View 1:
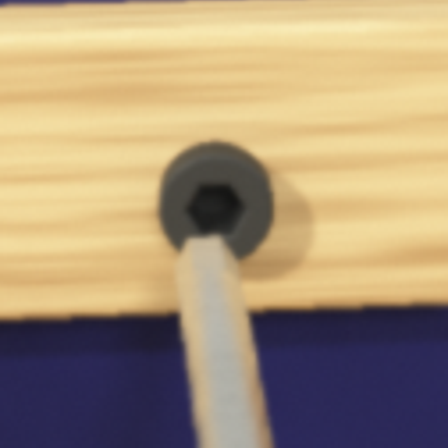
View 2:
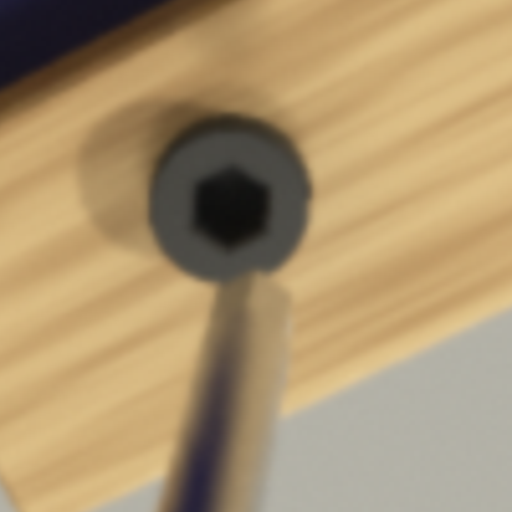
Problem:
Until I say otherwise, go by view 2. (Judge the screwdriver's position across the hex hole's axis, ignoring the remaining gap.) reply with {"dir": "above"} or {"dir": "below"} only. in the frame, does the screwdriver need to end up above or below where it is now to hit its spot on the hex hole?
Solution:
{"dir": "above"}
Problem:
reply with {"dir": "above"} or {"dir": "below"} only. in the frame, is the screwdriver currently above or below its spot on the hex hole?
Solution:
{"dir": "below"}
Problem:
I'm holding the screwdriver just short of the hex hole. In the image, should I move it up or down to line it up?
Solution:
up
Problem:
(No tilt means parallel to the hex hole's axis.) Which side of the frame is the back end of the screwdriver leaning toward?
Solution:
Left
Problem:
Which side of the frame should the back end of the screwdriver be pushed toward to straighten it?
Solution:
Right
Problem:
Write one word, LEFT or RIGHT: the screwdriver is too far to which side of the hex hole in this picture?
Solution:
RIGHT
